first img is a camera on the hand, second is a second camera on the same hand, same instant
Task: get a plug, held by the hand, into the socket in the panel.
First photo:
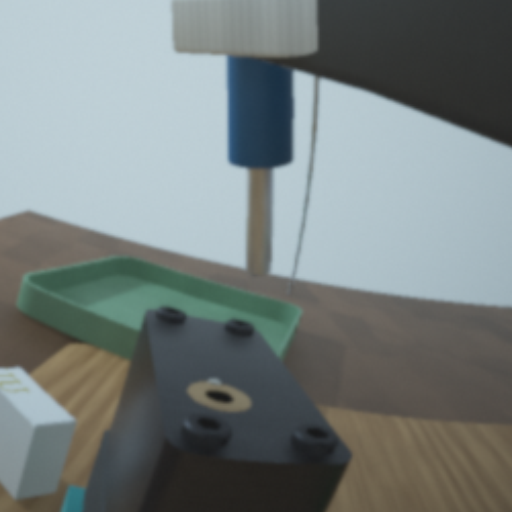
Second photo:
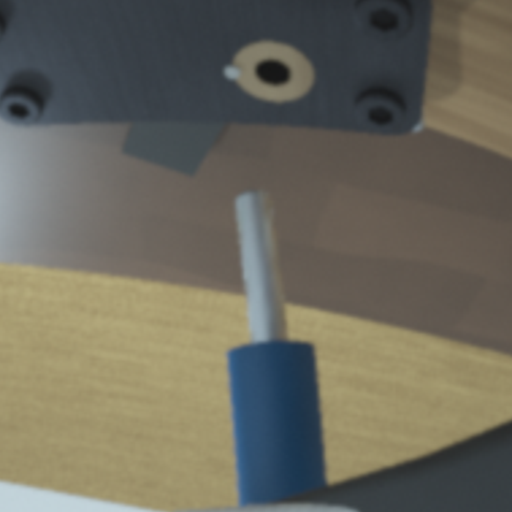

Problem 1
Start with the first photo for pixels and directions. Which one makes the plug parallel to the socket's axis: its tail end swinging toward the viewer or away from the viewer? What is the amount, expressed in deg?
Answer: 17° away
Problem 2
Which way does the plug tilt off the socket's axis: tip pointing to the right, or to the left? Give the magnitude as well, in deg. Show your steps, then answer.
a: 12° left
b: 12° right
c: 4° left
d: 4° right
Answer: Tip at (258, 272)
30 mm back along its center line: (260, 76)
If it were straight, that would be at (304, 81)
The difference has a component of 41.7 px to the left
At about 6.77 px/mm, that's 41.7 / 6.77 = 6.2 mm
Its tail end leans asin(6.2 / 30) = 12° that way, so its tip points to the right
So: b
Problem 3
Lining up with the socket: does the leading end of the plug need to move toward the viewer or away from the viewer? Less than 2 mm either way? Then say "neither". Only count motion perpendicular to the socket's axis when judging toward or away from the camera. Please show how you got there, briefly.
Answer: The first photo: tip at (258, 272), socket at (219, 396)
The second photo: tip at (252, 195), socket at (273, 72)
Let g be the gap along the axis, d the offset away from the first photo's camera, and s the offset to the right in the first photo
s ≈ -0.1 mm
In the first photo it looks 19.7 mm out along the axis: 0.91 g + 0.41 d = 19.7
In the second photo it looks 0.0 mm across the axis (right is positive): -0.99 d + 0.11 s = 0.0
Solving: g = 21.7 mm, d = 0.0 mm
So: neither
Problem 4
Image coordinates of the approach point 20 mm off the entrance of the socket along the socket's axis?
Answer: (255, 282)
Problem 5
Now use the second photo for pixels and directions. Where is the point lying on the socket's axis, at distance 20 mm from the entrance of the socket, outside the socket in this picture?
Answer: (254, 183)
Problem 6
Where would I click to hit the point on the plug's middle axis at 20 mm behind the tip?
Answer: (272, 368)
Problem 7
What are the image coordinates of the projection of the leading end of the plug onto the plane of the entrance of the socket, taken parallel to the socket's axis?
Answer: (273, 72)
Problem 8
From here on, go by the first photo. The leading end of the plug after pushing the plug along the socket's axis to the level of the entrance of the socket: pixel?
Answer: (219, 396)
